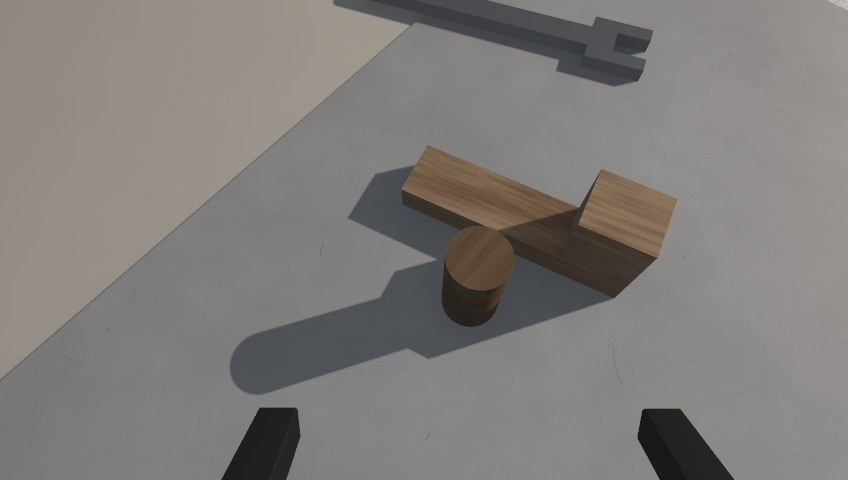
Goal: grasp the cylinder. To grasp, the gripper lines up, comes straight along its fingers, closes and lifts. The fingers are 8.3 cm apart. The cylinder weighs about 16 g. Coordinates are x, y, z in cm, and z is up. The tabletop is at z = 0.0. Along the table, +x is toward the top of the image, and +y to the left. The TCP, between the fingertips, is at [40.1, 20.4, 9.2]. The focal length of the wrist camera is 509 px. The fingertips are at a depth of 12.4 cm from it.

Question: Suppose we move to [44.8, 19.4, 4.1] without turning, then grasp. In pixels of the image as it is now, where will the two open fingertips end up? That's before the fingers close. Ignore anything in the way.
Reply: [367, 302] and [590, 302]

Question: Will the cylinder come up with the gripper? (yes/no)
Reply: no
